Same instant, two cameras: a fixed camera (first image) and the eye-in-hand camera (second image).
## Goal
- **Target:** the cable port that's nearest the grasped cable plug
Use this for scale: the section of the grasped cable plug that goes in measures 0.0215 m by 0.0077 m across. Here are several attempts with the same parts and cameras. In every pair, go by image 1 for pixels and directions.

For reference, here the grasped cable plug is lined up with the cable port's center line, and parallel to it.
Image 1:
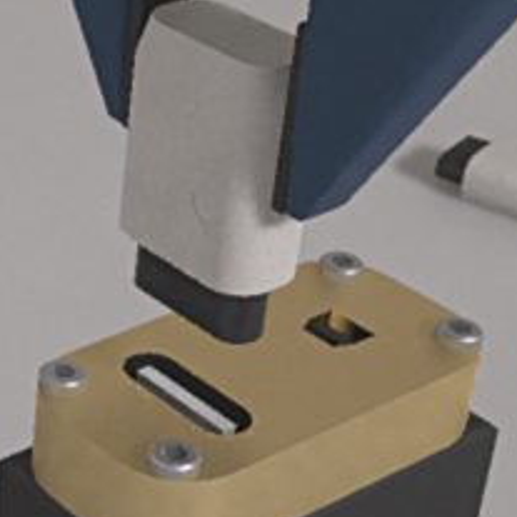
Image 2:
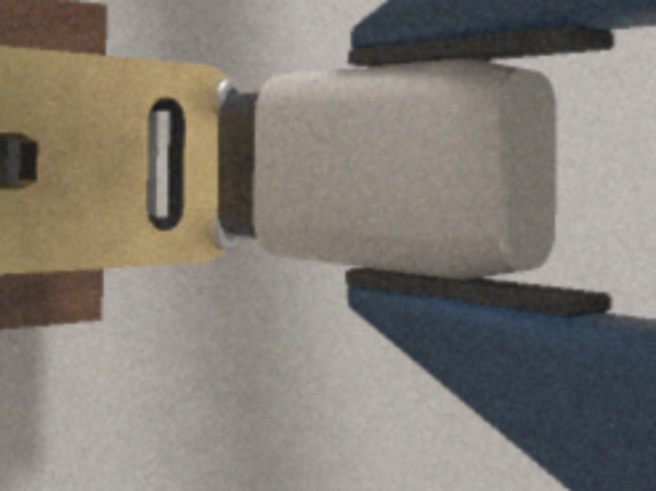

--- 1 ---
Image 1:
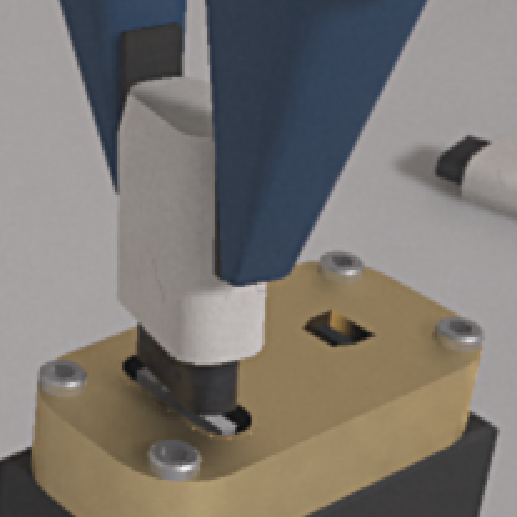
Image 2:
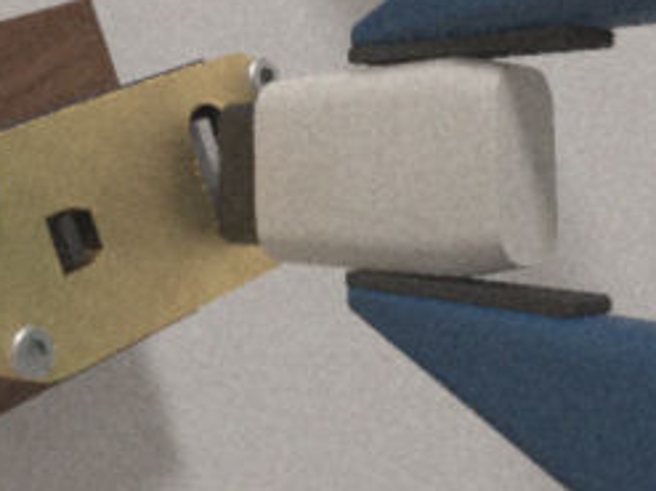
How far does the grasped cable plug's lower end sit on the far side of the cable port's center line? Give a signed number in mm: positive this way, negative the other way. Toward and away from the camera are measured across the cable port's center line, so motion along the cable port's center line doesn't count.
0
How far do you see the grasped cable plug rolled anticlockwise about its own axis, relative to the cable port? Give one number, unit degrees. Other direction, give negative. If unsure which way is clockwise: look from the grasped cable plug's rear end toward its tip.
-18
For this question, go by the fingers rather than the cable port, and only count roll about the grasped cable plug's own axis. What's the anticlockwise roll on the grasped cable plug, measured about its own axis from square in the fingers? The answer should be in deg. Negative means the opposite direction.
0
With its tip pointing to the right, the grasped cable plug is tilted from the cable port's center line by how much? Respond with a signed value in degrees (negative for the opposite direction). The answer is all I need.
5
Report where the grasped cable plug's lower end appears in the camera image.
x=185, y=378
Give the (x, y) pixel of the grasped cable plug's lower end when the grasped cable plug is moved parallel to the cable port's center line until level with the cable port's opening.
x=183, y=391
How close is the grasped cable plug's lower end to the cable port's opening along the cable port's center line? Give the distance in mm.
2 mm

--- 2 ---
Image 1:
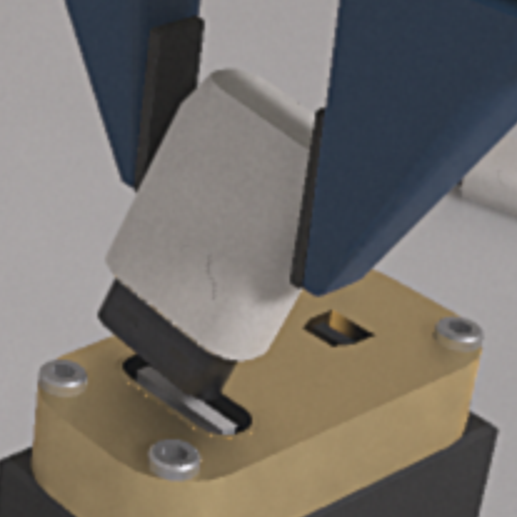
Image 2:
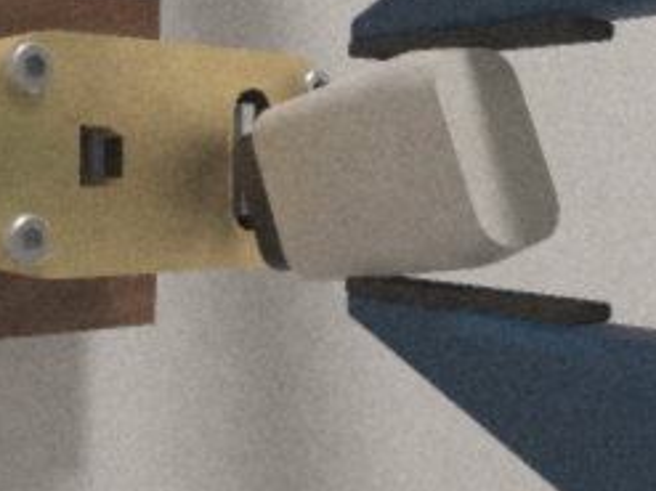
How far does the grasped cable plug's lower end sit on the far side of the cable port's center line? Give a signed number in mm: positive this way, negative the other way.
4
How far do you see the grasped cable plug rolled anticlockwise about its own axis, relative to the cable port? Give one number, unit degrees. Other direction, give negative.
9
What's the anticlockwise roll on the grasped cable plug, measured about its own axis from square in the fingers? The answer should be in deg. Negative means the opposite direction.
11
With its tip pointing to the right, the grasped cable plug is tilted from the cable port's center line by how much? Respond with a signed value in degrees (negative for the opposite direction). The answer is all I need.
-18
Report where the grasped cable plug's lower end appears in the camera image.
x=157, y=353
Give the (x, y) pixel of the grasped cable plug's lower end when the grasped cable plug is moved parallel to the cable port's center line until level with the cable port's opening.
x=155, y=371
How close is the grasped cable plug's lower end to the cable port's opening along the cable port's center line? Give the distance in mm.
3 mm

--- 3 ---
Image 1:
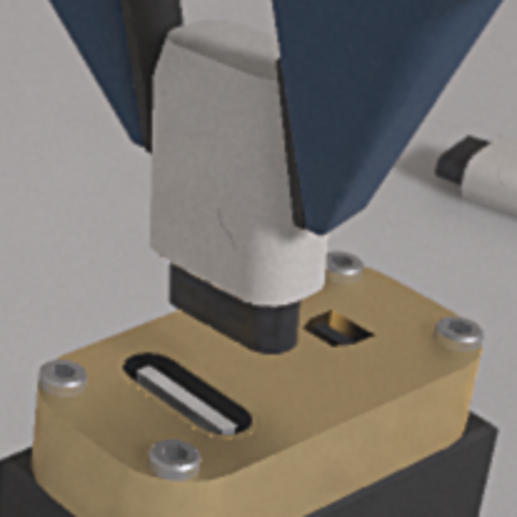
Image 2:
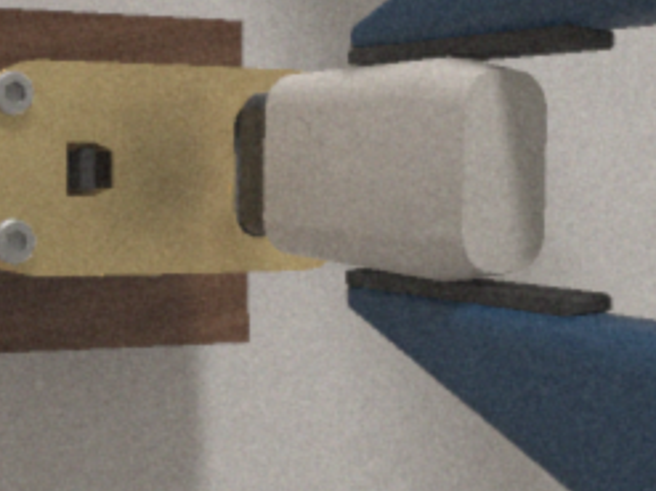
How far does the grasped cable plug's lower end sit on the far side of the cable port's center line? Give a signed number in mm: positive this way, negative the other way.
4
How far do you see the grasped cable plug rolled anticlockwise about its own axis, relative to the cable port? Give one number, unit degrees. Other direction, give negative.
0
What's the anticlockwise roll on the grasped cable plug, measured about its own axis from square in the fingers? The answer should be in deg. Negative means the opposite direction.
0
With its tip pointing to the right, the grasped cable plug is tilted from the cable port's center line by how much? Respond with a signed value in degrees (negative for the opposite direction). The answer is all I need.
4
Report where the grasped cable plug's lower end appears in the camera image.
x=231, y=320
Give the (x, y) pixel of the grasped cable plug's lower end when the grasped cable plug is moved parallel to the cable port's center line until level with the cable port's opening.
x=222, y=380
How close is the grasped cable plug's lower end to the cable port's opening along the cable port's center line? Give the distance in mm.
10 mm
